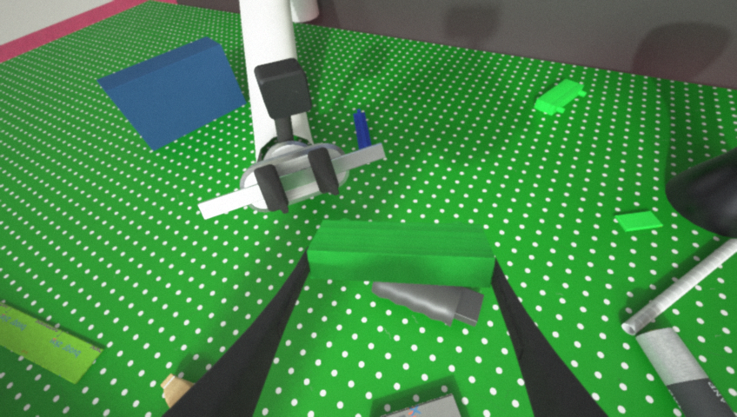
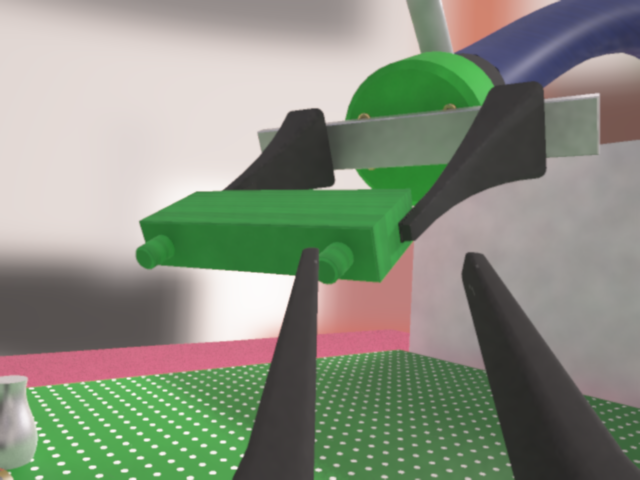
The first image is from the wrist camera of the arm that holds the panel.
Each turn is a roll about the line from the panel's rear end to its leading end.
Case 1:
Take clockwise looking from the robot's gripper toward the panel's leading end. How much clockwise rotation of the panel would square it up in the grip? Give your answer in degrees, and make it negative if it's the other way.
1
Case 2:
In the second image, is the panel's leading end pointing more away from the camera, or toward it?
toward
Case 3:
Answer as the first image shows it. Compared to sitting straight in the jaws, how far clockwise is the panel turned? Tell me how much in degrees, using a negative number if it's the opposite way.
-1
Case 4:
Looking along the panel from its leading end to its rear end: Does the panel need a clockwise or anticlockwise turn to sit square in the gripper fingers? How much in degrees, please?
anticlockwise, 1 deg
